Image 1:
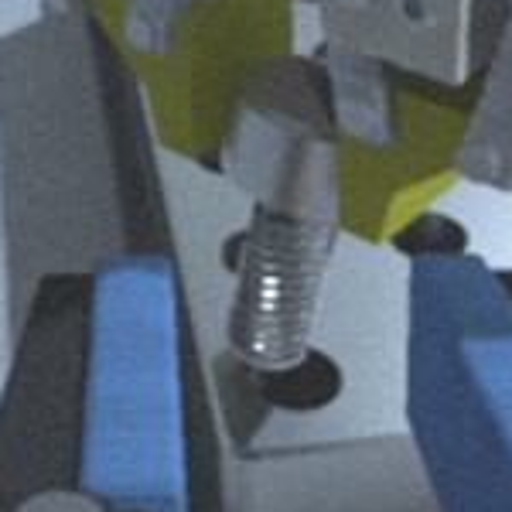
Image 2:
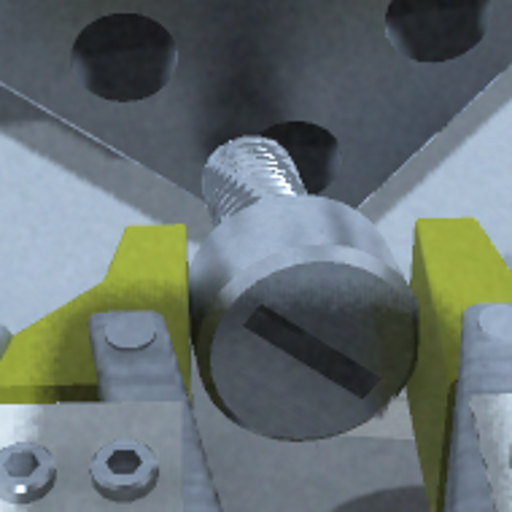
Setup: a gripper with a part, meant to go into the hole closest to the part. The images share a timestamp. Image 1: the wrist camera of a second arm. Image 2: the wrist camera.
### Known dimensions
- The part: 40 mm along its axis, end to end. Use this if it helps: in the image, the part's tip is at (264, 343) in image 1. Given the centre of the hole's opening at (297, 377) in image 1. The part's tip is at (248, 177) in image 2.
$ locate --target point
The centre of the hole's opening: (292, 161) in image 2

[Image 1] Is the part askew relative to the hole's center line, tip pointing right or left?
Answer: left
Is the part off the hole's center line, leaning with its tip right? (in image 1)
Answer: no
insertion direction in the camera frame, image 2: [-0.05, -0.58, 0.81]
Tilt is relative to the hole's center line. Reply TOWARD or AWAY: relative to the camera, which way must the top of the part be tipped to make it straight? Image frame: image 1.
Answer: TOWARD
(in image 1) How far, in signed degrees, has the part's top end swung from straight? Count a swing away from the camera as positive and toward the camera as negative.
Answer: +7.2°
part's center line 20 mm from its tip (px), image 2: (277, 256)
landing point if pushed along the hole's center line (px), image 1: (264, 357)
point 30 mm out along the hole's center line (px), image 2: (324, 331)
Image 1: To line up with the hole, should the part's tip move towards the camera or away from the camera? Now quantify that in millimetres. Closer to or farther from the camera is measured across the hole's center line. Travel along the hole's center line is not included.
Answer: 3.5 mm towards
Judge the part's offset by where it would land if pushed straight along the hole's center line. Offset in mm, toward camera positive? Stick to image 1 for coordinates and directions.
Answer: -3.5 mm
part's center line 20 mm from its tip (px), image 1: (294, 221)
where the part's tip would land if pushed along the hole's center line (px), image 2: (246, 164)
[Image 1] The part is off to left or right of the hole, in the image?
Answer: Left
